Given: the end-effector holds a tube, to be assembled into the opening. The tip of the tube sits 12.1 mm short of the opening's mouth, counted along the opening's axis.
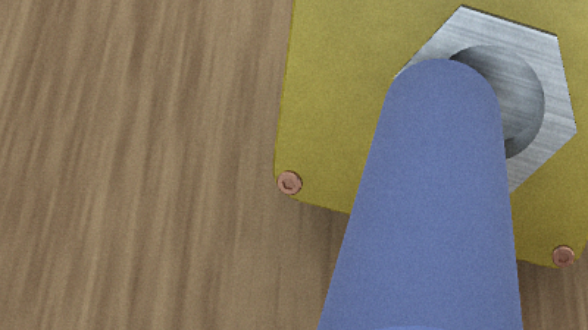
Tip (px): (442, 119)
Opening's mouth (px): (487, 105)
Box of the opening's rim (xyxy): [429, 45, 544, 161]
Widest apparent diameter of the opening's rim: 118 px
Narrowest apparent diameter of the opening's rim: 114 px
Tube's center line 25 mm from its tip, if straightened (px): (431, 150)
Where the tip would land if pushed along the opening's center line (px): (446, 106)
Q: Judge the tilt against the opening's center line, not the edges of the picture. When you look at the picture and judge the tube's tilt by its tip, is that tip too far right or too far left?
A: The tip is too far left.
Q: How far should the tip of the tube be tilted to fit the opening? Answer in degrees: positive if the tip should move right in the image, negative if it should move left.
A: +3°
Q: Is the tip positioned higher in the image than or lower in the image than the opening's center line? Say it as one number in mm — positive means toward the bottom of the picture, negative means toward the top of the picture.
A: 0.1
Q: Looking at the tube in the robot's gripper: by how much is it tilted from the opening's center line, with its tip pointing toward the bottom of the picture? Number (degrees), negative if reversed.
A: -4
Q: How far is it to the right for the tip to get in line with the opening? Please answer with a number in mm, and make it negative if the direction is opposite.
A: 10.3
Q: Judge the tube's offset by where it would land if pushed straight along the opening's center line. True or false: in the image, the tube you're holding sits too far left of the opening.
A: True
